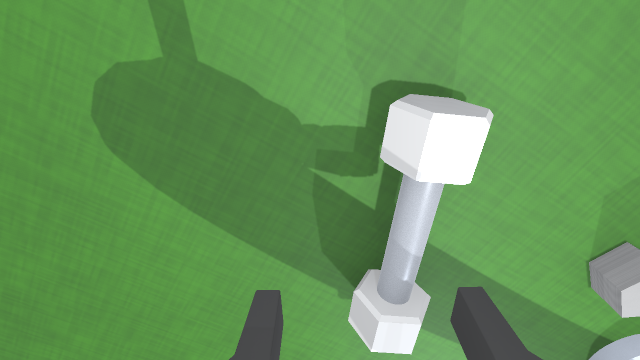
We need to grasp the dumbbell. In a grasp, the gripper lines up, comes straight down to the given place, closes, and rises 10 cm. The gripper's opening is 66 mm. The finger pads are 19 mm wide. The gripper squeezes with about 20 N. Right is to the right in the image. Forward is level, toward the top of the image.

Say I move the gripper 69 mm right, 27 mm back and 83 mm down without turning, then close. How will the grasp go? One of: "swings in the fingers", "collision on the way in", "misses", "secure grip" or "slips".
collision on the way in

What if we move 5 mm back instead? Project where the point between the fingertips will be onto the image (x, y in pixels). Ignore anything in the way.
[367, 314]

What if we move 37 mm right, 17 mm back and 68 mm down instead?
[412, 235]

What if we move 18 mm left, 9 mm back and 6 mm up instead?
[320, 334]
